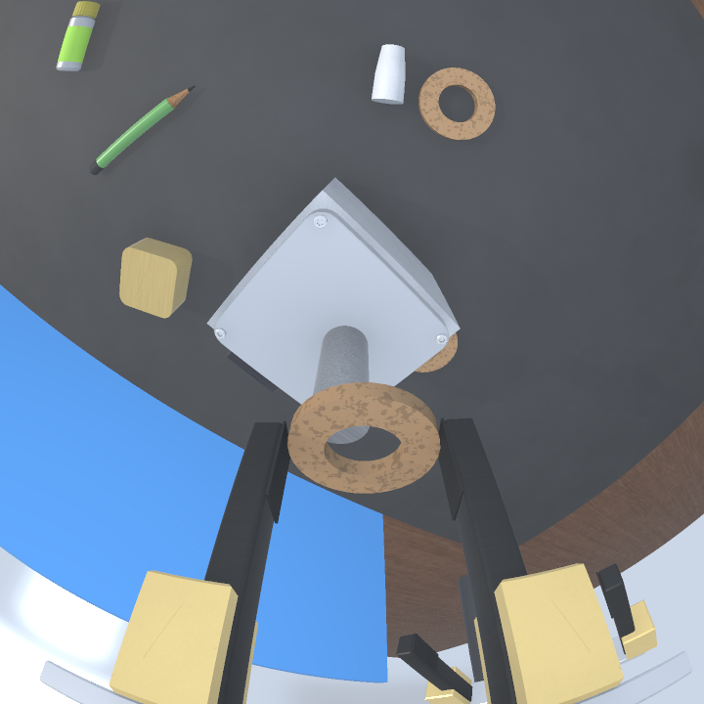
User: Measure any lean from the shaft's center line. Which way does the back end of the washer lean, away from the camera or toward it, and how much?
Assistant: Away from the camera, 4 degrees.

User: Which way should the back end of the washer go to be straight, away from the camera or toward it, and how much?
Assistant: Toward the camera, 4 degrees.

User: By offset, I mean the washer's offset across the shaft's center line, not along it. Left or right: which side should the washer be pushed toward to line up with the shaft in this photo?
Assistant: left

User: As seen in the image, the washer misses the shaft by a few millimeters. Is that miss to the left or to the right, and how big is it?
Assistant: To the right, 8.8 mm

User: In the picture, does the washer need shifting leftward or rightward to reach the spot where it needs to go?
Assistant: It needs shifting leftward.

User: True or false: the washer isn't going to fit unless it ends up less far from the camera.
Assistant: False

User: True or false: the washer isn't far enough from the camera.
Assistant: True
